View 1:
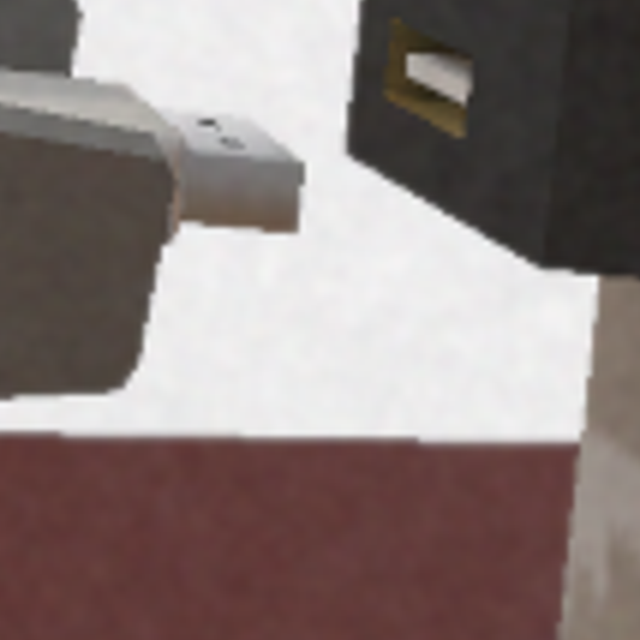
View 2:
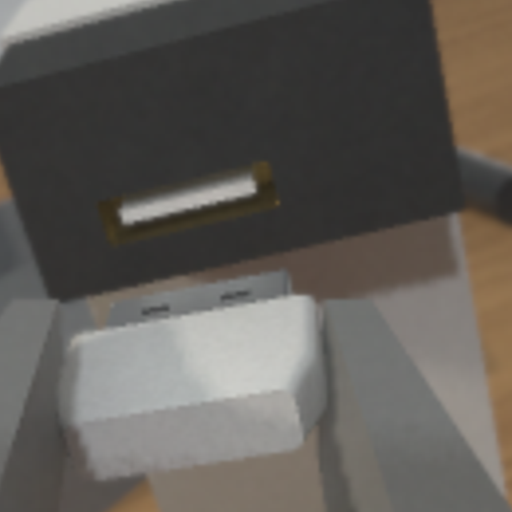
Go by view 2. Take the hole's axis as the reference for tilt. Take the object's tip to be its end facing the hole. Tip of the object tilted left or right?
Right
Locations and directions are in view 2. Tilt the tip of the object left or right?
Left
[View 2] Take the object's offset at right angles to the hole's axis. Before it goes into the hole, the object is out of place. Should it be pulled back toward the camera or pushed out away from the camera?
Pulled back
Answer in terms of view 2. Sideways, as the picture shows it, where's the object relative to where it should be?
Too far right
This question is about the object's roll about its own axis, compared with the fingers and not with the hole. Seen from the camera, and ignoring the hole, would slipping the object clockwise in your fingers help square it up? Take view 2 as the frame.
Yes
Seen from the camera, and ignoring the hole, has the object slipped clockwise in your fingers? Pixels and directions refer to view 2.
No
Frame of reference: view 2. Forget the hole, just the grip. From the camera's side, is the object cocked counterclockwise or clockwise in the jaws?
counterclockwise
